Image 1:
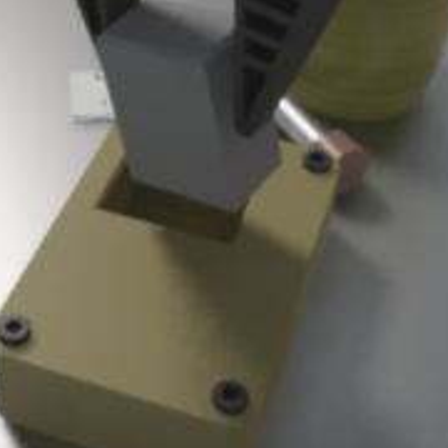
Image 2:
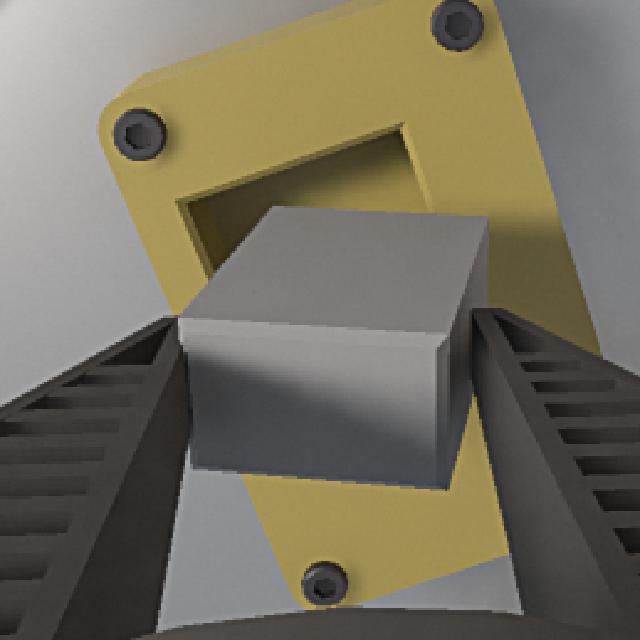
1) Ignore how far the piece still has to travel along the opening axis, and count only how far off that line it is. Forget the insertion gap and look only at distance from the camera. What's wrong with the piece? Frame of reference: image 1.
Too close to the camera.

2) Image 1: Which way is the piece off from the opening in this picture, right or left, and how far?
Right, 6.0 mm

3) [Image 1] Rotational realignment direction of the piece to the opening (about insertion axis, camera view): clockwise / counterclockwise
counterclockwise

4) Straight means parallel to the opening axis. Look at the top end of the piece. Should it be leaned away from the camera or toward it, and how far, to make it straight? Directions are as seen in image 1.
Toward the camera, 3 degrees

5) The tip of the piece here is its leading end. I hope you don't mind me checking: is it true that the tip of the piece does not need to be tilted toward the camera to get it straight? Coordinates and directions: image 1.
Yes

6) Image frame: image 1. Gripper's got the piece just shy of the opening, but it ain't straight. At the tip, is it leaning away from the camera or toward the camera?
Toward

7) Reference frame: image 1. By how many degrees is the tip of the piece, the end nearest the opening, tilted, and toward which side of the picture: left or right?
14° to the right

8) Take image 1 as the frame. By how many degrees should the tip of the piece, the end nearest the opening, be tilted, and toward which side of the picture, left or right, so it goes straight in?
14° to the left
